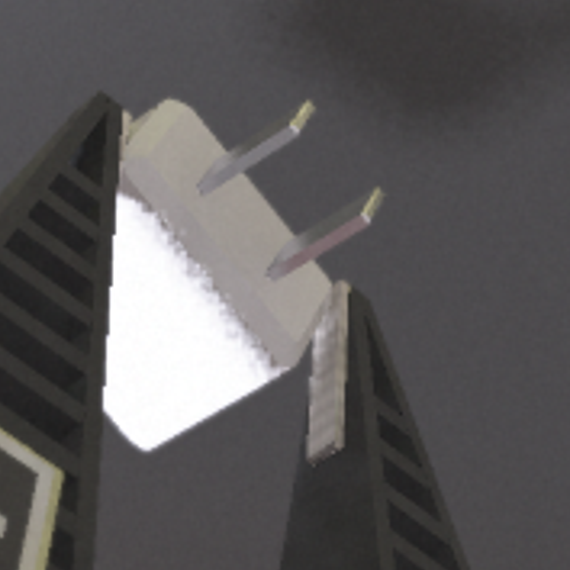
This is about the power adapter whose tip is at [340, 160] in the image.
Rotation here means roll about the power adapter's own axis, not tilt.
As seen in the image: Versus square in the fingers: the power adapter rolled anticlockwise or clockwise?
clockwise
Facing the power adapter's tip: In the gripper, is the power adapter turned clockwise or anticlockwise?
clockwise
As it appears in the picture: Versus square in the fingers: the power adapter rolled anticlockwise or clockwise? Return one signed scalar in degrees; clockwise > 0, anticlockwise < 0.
17.7
